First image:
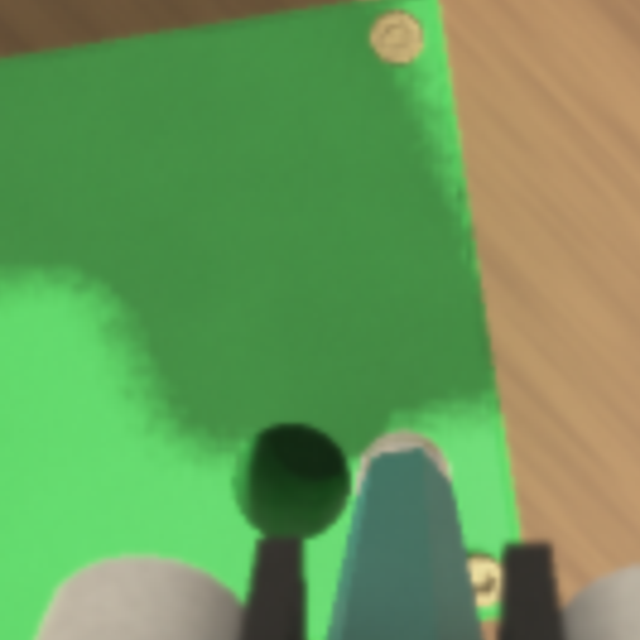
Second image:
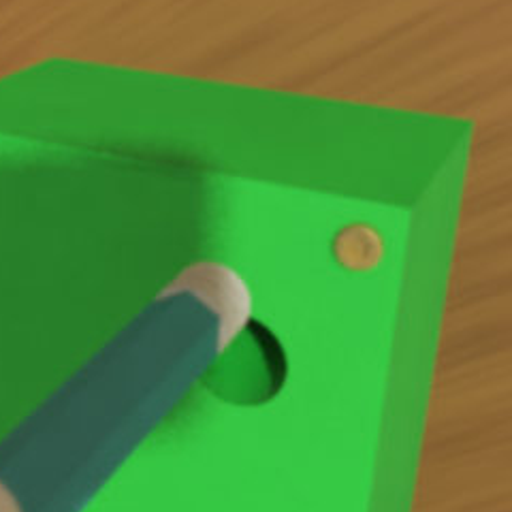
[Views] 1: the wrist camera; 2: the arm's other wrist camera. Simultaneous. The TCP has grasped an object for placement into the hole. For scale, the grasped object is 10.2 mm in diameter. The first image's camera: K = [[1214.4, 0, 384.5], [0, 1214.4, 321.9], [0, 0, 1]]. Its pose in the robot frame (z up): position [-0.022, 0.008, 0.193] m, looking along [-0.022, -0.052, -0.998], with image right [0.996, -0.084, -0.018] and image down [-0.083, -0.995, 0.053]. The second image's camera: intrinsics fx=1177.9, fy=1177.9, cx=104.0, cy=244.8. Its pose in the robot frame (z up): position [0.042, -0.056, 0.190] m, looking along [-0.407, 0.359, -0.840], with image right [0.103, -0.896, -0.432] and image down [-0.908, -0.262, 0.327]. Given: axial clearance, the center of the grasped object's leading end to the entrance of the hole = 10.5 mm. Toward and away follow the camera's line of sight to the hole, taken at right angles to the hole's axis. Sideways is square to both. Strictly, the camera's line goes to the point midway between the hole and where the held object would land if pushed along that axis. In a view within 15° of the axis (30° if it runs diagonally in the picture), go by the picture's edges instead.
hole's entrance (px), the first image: (291, 482)
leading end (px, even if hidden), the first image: (404, 475)
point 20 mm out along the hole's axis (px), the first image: (273, 518)
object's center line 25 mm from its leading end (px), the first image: (403, 524)
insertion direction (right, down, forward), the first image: [0.02, -0.05, 1.00]
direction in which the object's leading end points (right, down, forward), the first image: [0.02, -0.05, 1.00]
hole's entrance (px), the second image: (238, 360)
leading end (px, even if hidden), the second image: (214, 297)
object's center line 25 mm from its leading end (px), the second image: (134, 379)
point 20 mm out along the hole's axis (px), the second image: (184, 425)
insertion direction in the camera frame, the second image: [0.43, -0.33, 0.84]
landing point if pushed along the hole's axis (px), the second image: (241, 269)
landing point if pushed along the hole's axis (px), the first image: (404, 459)

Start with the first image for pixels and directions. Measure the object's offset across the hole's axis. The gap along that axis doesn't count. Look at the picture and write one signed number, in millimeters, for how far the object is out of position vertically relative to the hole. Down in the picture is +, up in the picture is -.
-2.8 mm

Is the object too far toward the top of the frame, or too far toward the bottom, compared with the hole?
Too far toward the top

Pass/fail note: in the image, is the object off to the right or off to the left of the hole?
Off to the right

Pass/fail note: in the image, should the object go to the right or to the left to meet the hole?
To the left

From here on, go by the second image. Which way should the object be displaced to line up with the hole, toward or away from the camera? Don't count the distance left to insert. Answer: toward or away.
away

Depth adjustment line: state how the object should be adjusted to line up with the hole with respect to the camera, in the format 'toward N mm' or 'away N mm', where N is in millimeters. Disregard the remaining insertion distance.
away 11.3 mm
